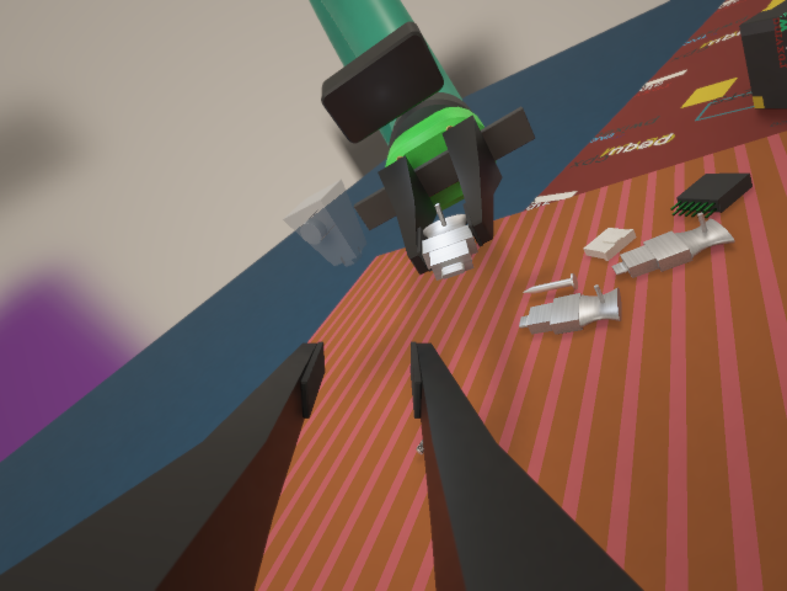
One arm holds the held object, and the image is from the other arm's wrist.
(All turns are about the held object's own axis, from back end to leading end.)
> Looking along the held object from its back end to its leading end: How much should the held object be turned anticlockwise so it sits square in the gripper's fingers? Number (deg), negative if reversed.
-8.8
